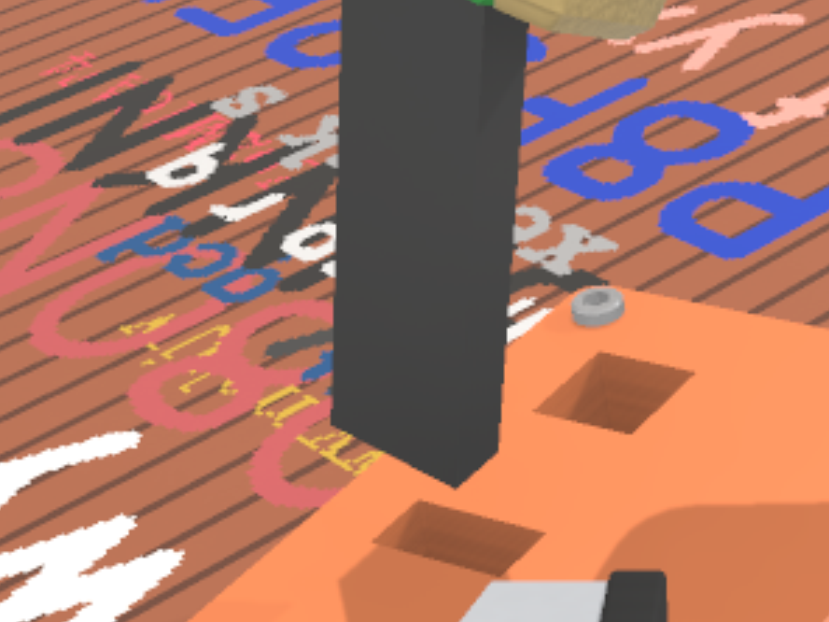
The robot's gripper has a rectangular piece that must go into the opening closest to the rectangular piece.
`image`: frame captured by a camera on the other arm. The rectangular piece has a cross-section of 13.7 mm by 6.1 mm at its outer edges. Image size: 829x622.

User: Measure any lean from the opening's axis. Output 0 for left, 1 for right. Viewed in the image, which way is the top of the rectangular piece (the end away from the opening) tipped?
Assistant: 1

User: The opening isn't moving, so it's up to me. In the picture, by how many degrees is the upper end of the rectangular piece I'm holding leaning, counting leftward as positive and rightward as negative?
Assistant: -11°

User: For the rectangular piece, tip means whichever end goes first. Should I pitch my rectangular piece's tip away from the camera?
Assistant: No.

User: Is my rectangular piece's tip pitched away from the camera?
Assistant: Yes.

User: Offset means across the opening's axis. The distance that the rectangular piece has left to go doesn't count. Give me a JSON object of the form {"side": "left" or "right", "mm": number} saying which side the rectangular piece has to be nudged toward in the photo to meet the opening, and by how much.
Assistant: {"side": "right", "mm": 2.0}

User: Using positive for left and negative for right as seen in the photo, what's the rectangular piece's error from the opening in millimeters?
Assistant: +2.0 mm

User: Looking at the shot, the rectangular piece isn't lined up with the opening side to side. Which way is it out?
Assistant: Left
